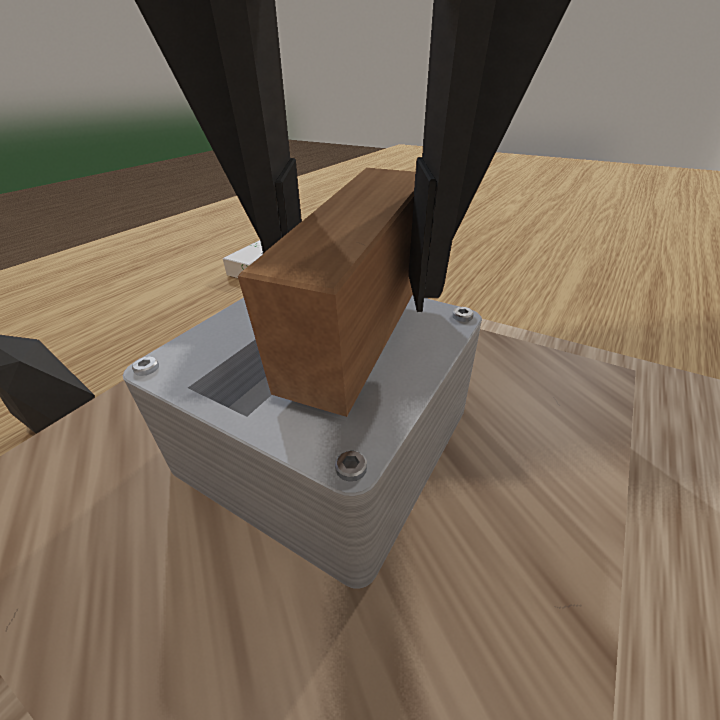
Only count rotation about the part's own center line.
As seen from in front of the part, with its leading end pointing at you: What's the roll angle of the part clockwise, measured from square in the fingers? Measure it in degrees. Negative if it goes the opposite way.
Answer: -22

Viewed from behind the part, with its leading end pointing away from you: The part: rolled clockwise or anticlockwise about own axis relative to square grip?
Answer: clockwise

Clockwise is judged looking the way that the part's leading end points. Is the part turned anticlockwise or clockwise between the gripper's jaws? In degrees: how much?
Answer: clockwise, 22°
